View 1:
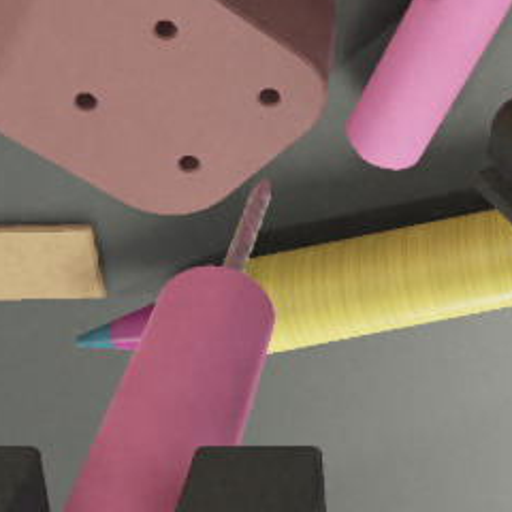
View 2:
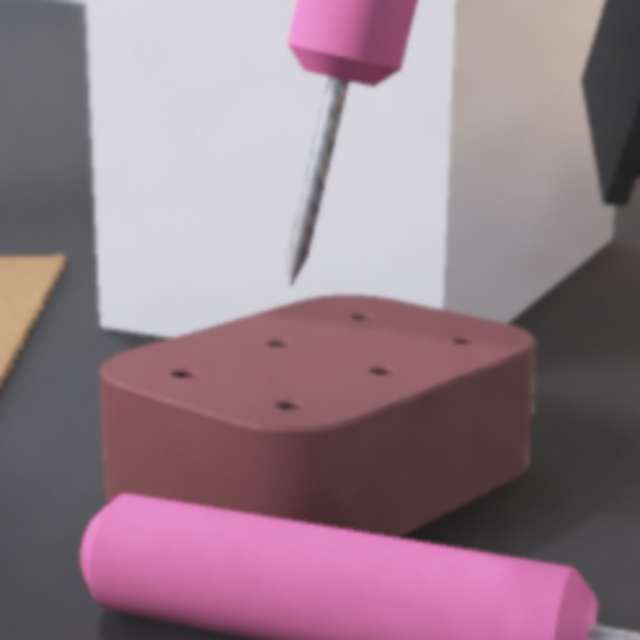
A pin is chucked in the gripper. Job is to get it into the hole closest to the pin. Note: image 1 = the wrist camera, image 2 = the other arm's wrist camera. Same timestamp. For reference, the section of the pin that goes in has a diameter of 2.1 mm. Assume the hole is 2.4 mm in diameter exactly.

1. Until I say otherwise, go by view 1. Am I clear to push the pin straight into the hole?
Not yet. Tilt the pin's back end 7° right and 12° away from the camera, pivoting on its tip. Shift the pin 1.3 mm left. Then slide it straight in.
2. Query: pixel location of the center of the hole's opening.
[269, 97]
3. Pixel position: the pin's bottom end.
[267, 177]
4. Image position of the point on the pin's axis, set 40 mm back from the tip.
[153, 482]
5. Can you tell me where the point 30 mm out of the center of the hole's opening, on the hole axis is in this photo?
[228, 318]
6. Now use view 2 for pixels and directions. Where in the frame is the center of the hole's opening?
[289, 404]
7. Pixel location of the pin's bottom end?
[290, 286]
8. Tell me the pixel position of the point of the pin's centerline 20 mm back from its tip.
[340, 74]
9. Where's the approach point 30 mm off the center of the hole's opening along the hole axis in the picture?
[289, 95]
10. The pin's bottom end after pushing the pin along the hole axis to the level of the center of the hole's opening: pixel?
[290, 409]
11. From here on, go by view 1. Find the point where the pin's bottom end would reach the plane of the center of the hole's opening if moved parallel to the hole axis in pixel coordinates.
[280, 97]
